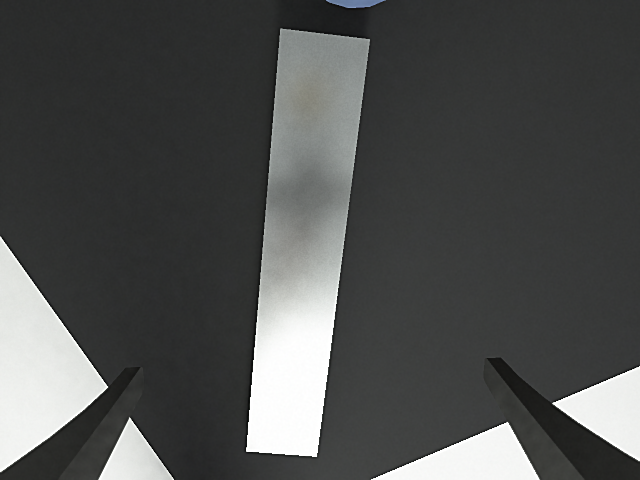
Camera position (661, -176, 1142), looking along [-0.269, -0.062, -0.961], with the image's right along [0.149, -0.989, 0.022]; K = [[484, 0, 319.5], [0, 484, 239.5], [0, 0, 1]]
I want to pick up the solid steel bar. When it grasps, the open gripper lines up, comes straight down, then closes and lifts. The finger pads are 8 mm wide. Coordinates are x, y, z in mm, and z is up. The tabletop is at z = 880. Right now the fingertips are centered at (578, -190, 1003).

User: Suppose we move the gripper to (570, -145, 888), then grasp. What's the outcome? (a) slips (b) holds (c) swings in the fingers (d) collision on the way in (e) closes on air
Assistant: d

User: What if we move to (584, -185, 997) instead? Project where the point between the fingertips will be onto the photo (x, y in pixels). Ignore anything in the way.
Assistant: (301, 347)

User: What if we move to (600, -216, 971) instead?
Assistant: (390, 284)

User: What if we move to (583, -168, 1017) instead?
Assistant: (240, 376)

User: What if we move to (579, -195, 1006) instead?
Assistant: (329, 376)
